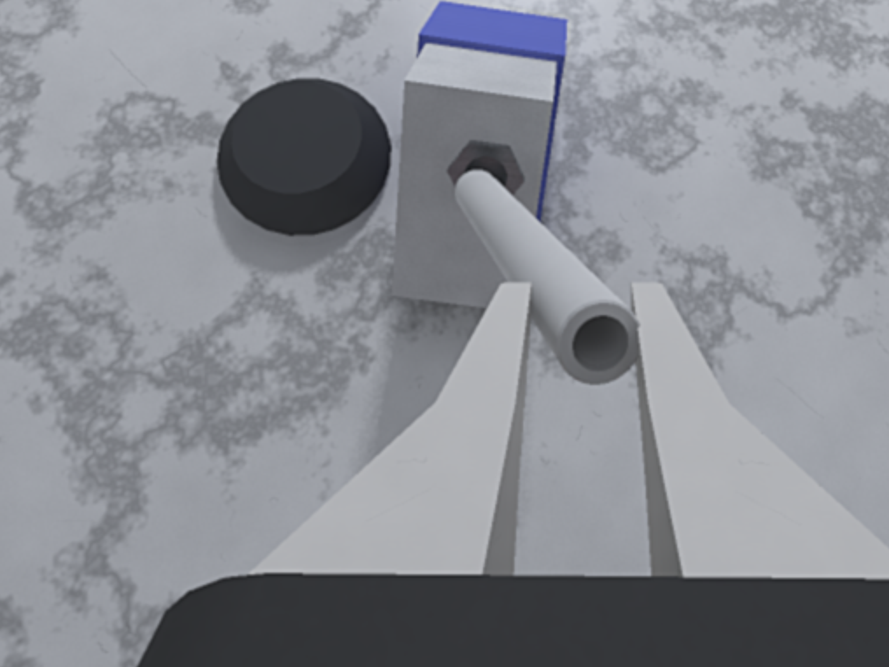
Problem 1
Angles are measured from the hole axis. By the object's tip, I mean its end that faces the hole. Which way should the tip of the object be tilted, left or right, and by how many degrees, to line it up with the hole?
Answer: Right, 10 degrees
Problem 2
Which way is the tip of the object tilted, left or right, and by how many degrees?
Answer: Left, 10 degrees
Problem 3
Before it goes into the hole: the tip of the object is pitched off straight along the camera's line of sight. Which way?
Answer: Away from the lens
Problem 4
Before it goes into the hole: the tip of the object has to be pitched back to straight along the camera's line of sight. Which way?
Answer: Toward the lens
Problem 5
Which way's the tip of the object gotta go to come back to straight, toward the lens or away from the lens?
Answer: Toward
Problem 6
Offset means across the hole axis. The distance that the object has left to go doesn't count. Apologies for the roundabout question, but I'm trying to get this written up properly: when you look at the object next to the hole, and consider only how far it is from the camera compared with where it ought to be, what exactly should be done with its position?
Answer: Move it farther from the camera
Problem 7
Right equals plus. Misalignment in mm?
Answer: -2 mm
